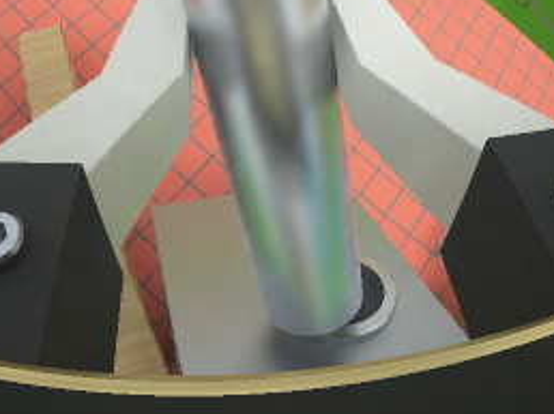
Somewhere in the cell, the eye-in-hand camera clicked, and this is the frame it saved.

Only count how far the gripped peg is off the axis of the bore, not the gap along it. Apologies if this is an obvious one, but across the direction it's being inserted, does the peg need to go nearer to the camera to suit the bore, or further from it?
further
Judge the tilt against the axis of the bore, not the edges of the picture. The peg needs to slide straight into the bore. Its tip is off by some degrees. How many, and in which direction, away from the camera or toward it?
3 degrees, away from the camera.
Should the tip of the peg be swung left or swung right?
It should be swung left.
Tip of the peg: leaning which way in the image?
Right
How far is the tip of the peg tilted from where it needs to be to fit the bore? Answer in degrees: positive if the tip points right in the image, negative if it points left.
+9°
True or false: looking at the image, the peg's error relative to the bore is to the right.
False
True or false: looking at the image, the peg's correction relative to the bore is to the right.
True
